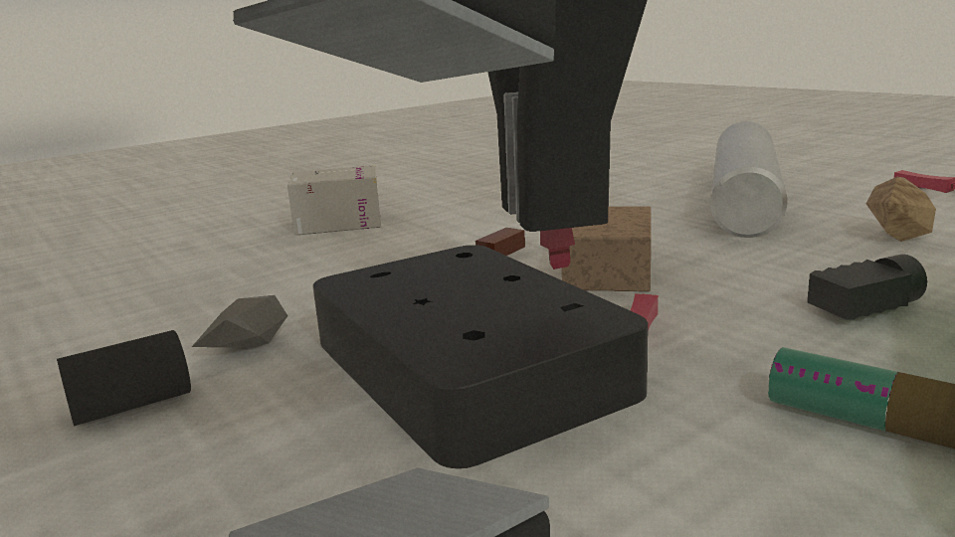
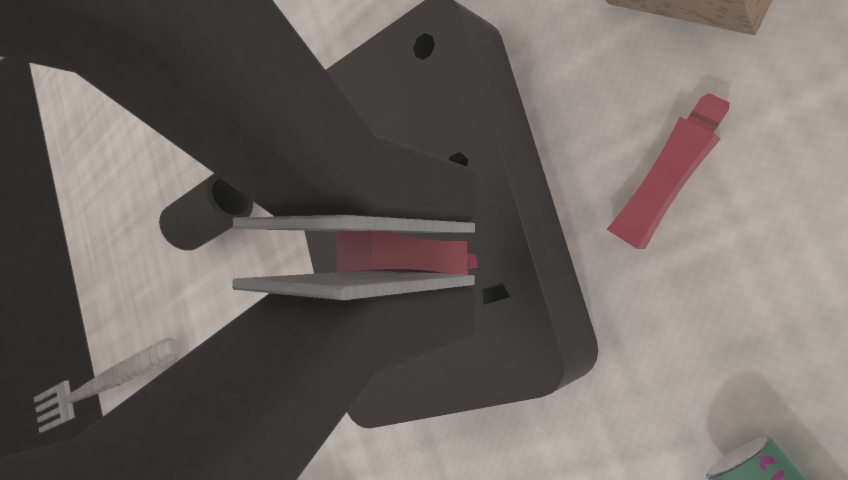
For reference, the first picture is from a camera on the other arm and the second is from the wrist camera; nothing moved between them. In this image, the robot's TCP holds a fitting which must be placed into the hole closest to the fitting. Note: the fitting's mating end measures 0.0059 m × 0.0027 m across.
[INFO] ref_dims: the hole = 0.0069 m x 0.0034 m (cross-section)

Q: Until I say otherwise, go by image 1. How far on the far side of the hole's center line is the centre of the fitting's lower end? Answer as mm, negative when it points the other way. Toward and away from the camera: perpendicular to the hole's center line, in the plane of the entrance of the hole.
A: 6
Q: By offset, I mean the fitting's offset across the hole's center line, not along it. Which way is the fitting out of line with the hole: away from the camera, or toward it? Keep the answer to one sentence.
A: It is out of line away from the camera.
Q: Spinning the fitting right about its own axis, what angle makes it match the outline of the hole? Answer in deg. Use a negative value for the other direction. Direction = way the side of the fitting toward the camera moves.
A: 13
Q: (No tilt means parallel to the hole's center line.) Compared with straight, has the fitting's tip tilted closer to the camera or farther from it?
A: Closer to the camera.
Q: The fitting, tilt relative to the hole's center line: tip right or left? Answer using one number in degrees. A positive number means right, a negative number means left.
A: 3
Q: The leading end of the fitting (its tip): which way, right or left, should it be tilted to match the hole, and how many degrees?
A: Left, 3°
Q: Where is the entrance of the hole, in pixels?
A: [570, 307]
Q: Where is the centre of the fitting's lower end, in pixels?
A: [559, 267]
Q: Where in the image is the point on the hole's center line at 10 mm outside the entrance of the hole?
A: [570, 272]
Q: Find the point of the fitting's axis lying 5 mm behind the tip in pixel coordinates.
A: [557, 250]
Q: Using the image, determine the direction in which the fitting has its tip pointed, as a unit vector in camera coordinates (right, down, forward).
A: [0.11, 0.96, 0.24]
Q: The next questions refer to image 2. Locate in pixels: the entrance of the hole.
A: [494, 293]
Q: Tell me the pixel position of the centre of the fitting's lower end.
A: [468, 262]
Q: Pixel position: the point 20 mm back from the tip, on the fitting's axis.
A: [407, 255]
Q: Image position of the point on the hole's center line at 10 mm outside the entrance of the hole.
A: [470, 297]
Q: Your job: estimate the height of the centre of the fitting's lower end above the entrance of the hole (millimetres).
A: 9
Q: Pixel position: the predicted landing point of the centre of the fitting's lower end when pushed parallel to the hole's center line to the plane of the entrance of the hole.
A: [491, 261]
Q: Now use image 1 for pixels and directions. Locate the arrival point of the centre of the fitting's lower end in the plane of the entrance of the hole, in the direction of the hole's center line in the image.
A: [560, 298]
